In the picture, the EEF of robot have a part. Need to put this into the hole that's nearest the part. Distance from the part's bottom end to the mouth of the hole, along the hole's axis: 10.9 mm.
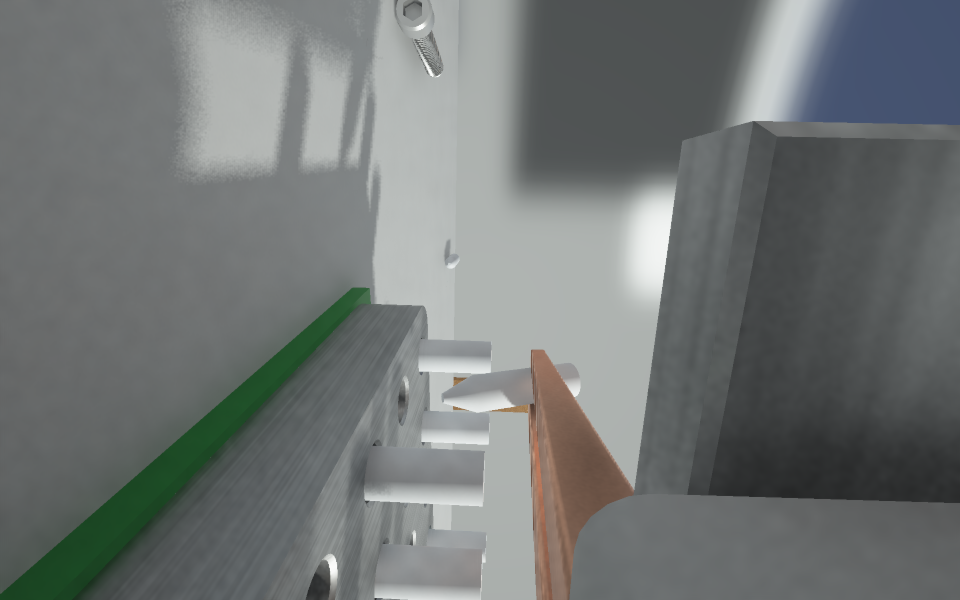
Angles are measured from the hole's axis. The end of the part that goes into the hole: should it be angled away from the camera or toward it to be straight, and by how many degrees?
Away from the camera, 22°
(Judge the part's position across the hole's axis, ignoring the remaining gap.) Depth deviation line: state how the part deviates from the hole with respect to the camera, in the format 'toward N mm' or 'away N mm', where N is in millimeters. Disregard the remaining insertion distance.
away 3.8 mm
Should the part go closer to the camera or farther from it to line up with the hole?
Closer
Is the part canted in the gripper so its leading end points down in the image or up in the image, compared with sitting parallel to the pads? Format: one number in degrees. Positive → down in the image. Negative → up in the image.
-1
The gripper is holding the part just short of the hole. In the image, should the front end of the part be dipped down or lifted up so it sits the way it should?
up
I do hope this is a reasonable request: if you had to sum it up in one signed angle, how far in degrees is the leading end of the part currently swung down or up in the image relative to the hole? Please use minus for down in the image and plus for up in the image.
-10°
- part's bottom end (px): (442, 398)
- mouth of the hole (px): (403, 400)
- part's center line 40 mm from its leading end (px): (557, 381)
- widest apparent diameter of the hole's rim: 44 px
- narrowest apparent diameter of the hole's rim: 9 px
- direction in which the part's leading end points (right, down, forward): [-0.93, 0.07, -0.35]
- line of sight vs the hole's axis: 78 deg
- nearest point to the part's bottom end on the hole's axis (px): (440, 402)
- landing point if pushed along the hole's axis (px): (406, 396)
